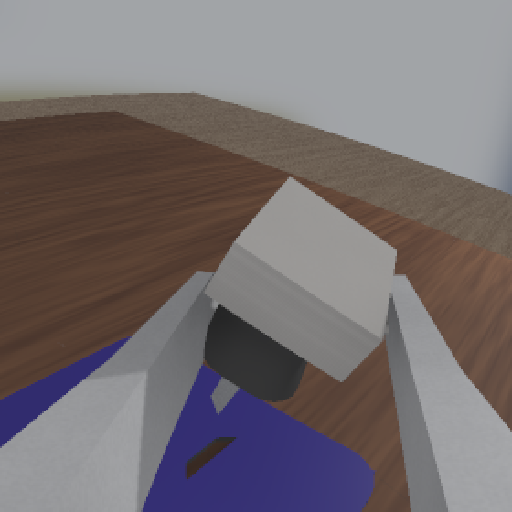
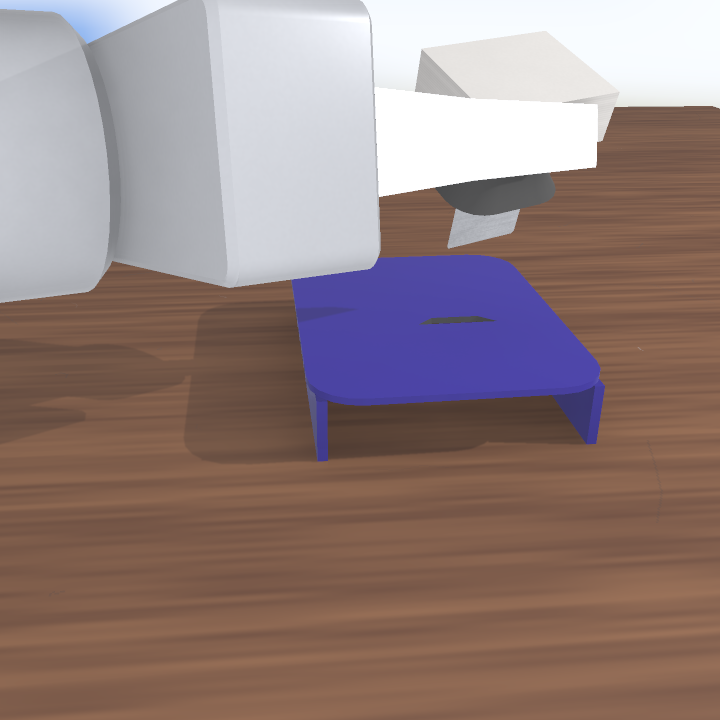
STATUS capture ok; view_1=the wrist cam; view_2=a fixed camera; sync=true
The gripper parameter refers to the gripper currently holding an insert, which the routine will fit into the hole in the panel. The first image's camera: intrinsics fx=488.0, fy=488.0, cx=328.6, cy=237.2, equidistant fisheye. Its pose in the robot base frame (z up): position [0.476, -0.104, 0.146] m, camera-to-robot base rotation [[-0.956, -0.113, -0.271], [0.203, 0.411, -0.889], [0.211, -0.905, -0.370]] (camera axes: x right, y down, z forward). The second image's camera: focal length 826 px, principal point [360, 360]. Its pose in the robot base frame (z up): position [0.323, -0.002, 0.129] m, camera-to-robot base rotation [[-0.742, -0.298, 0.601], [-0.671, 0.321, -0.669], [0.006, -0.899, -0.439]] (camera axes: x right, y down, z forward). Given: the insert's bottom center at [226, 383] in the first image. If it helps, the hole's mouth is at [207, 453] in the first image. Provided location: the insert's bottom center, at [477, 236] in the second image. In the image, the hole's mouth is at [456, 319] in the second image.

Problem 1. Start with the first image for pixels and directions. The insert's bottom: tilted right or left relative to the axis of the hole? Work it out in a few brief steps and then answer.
Bottom at [226, 383]
50 mm back along its center line: [314, 266]
If it were straight, that would be at [248, 227]
The difference has a component of 68.8 px right
At about 4.17 px/mm, that's 68.8 / 4.17 = 16.5 mm
Its tail end leans asin(16.5 / 50) = 19° that way, so its bottom points left
So: Left
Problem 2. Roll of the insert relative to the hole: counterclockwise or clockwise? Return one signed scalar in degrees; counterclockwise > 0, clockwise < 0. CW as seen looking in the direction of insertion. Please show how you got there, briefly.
Across its bottom, its midline runs from [220, 380] to [231, 387]
Matched to the hole, that would run from [221, 378] to [230, 388]
So it's rolled about 19° counterclockwise
So: 19
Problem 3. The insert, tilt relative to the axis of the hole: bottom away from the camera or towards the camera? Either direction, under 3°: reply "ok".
Away
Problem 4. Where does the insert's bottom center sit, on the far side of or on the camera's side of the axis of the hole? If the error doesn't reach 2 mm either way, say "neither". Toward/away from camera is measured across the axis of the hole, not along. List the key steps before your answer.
The first image: bottom at [226, 383], hole at [207, 453]
The second image: bottom at [477, 236], hole at [456, 319]
Let g be the gap along the axis, d the offset away from the first image's camera, and s the offset to the right in the first image
s ≈ 3.4 mm
In the first image it looks 21.3 mm out along the axis: 0.65 g + 0.76 d - 0.01 s = 21.3
In the second image it looks 26.5 mm out along the axis: 0.92 g + 0.3 d - 0.25 s = 26.5
Solving: g = 28.5 mm, d = 3.7 mm
So: Far side
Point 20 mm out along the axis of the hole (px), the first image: [211, 410]
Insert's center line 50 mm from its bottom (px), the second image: [513, 92]
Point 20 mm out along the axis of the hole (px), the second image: [459, 262]
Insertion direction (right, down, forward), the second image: [-0.01, 0.90, 0.44]
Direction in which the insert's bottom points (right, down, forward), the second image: [-0.10, 0.67, 0.73]
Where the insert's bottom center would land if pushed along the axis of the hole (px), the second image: [471, 320]
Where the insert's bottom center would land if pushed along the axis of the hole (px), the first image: [218, 447]
